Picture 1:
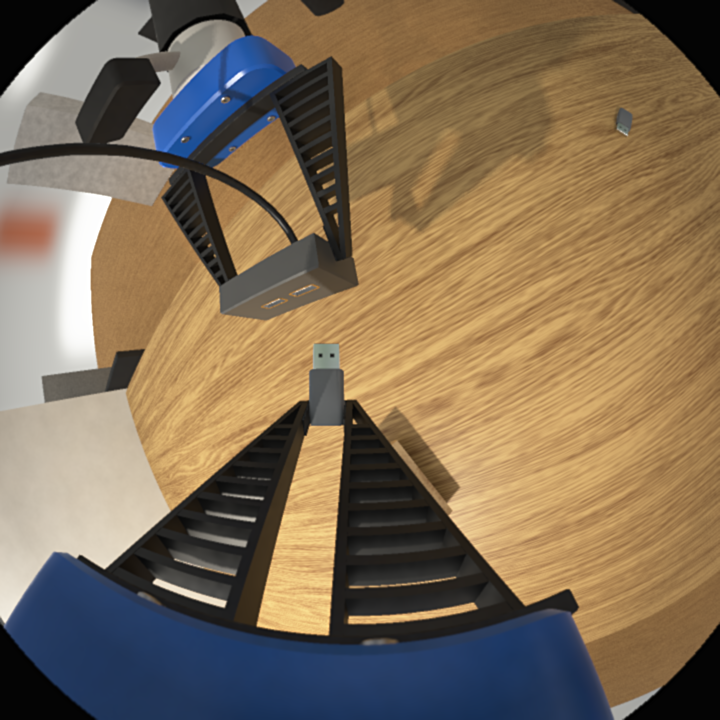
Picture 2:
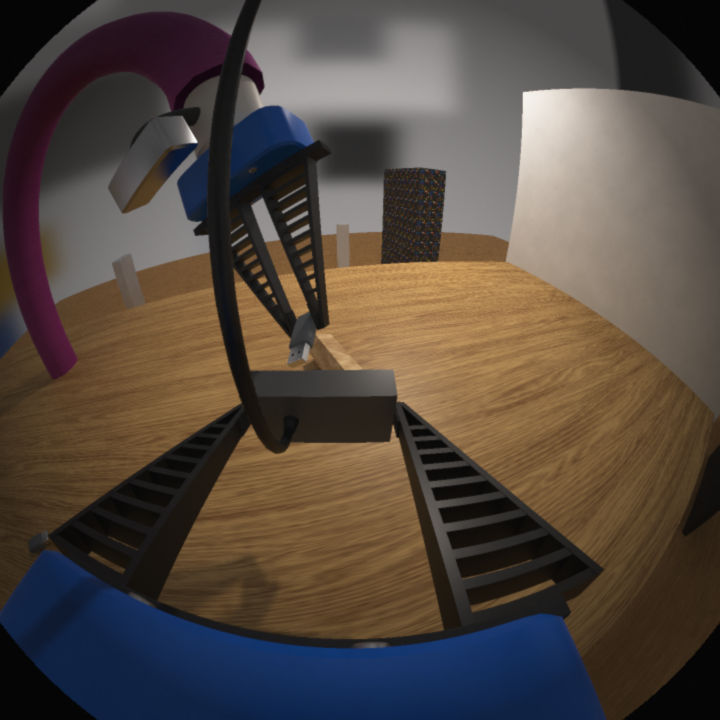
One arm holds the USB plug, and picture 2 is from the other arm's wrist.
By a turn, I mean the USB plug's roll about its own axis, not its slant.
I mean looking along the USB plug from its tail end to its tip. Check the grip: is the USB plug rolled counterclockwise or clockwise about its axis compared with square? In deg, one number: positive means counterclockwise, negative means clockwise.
-5.1

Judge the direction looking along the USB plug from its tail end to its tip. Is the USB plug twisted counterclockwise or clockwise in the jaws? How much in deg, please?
5.1° clockwise
